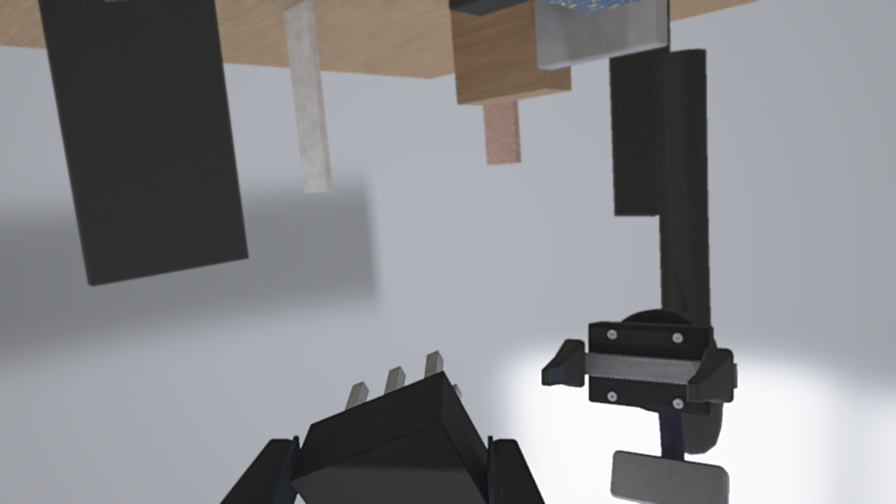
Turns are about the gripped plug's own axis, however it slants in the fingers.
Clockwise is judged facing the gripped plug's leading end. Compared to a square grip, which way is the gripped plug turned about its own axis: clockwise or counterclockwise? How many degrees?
Clockwise, 26°

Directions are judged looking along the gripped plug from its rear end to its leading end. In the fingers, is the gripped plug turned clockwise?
No

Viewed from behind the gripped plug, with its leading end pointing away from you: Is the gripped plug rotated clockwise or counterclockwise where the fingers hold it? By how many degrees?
Counterclockwise, 26°
